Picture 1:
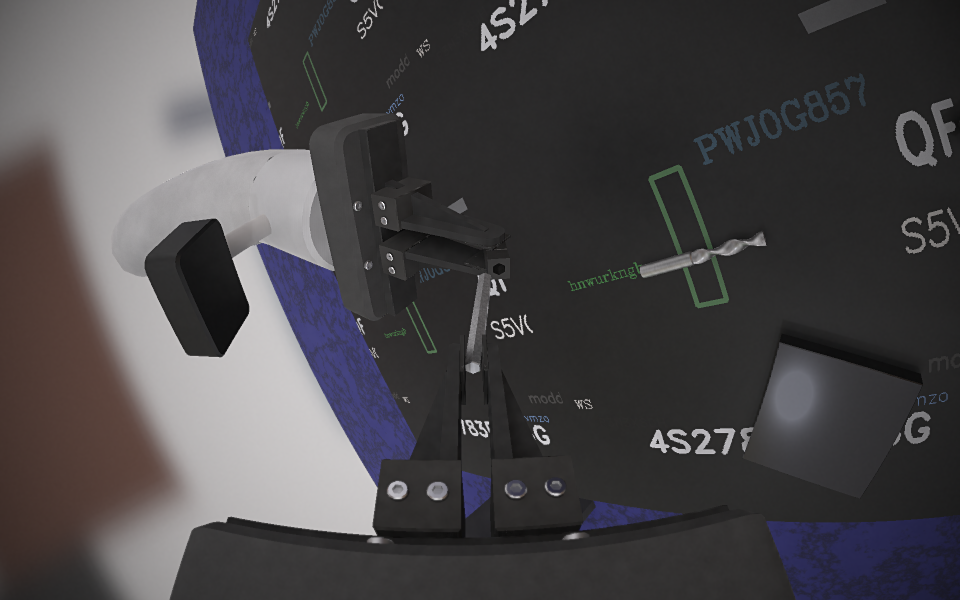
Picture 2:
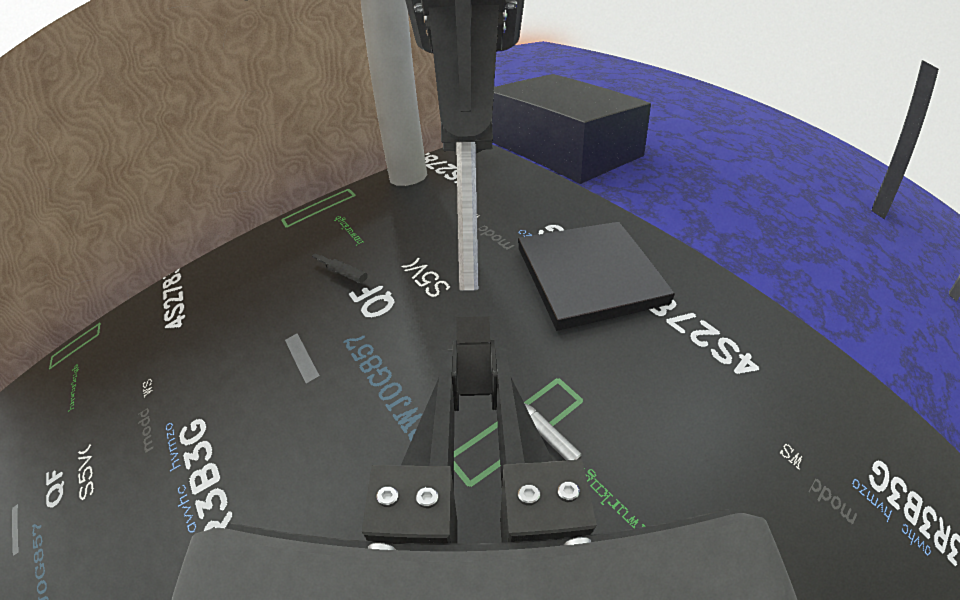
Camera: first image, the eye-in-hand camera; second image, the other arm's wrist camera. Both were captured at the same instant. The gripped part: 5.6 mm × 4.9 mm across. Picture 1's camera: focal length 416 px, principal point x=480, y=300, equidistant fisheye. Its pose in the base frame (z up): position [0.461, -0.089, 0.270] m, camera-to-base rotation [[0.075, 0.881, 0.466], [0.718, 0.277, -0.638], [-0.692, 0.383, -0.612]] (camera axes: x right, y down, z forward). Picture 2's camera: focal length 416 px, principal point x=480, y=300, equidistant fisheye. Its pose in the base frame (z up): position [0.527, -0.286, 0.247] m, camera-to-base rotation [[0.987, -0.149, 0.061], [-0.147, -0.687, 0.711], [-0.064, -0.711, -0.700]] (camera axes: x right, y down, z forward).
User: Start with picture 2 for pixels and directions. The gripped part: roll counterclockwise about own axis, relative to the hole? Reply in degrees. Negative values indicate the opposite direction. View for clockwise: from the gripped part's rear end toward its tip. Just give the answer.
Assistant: 2
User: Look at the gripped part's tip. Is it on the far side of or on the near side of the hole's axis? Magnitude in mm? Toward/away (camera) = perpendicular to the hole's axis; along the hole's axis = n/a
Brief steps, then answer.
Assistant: Picture 2: tip at x=468, y=290, hole at x=472, y=317
Picture 1: tip at x=485, y=277, hole at x=498, y=269
Let g be the gap along the axis, d the offset away from picture 2's camera, and s the offset to the right in picture 2
s ≈ -0.9 mm
In picture 2 it looks 7.9 mm out along the axis: 1.0 g - 0.02 d = 7.9
In picture 1 it looks -6.1 mm across the axis (right is positive): 0.98 d - 0.18 s = -6.1
Solving: g = 7.8 mm, d = -6.4 mm
So: near side, 6.4 mm
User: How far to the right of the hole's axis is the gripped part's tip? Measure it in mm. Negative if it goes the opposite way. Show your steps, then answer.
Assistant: Tip at x=468, y=290, hole at x=472, y=317
Gap along the axis ≈ 7.8 mm
Pushed straight in, it lands at x=469, y=316
Its miss has a component of 3.1 px left
Scale that way ≈ 3.3 px/mm
Offset = 3.1 / 3.3 = 0.9 mm
So: -0.9
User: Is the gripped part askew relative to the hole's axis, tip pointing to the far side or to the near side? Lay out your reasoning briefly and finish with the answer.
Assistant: Tip at x=468, y=290
30 mm back along its center line: x=466, y=189
If it were straight, that would be at x=466, y=193
The difference has a component of 5.1 px to the near side
At about 1.04 px/mm, that's 5.1 / 1.04 = 4.9 mm
Its rear end leans asin(4.9 / 30) = 9° that way, so its tip points to the far side
So: far side
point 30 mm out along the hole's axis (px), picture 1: x=508, y=311
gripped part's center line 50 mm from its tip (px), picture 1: x=472, y=365
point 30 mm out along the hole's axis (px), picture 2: x=470, y=222
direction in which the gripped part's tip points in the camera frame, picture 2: [0.02, 0.99, 0.10]
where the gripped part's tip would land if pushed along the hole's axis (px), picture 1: x=483, y=268
